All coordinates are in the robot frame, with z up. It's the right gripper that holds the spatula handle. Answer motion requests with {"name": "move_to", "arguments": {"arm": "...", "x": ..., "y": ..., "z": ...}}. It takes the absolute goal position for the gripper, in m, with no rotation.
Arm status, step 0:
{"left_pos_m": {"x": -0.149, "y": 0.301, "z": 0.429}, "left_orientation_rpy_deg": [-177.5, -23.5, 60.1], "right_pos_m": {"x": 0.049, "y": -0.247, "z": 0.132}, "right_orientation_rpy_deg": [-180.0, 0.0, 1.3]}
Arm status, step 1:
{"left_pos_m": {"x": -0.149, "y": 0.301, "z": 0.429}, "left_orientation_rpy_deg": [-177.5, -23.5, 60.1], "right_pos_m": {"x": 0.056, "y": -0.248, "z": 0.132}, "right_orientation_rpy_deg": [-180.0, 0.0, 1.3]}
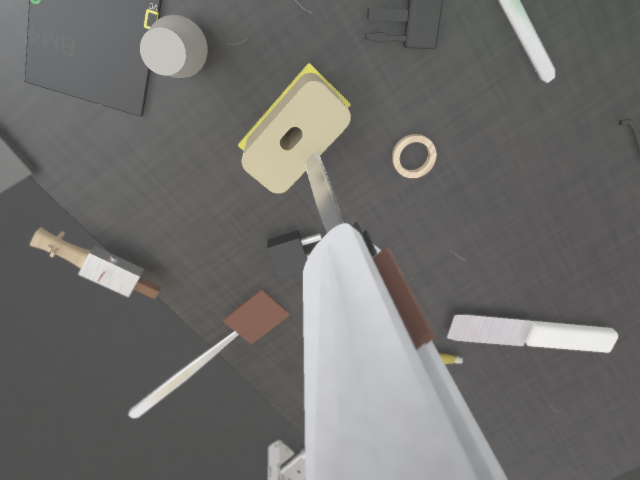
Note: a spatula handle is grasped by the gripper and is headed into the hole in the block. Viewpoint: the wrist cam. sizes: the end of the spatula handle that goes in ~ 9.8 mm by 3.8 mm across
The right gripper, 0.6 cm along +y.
{"name": "move_to", "arguments": {"arm": "right", "x": 0.056, "y": -0.242, "z": 0.132}}
